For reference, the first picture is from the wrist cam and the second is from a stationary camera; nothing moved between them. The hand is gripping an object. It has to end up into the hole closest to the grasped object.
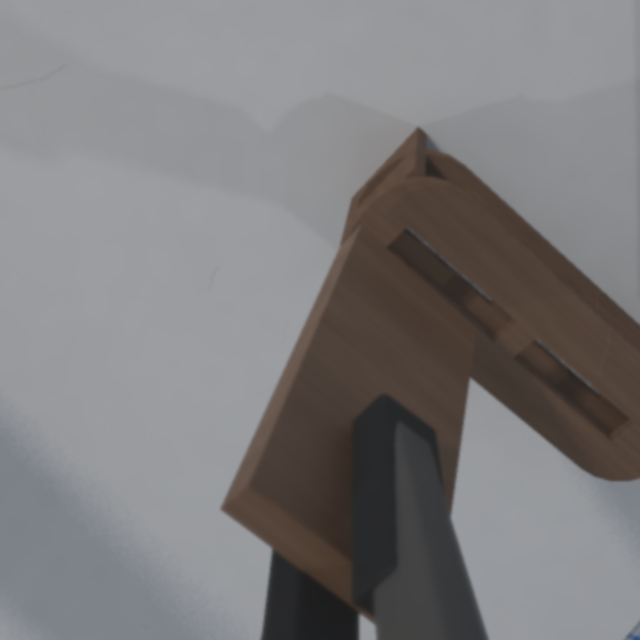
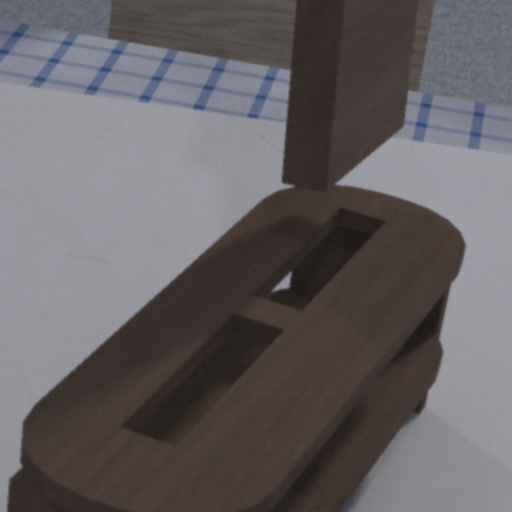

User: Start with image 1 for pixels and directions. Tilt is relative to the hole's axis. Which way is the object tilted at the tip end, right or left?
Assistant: Right
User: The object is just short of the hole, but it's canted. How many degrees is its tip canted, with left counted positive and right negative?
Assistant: -6°
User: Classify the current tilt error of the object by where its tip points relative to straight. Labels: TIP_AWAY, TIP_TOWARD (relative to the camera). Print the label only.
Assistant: TIP_TOWARD
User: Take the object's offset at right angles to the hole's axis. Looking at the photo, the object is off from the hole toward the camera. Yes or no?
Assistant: Yes
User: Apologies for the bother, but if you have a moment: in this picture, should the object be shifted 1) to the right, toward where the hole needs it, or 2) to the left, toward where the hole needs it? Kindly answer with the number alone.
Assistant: 1
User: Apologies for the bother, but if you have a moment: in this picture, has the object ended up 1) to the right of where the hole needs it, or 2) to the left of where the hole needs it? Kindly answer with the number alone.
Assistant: 2
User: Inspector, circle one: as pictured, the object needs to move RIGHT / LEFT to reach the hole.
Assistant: Right
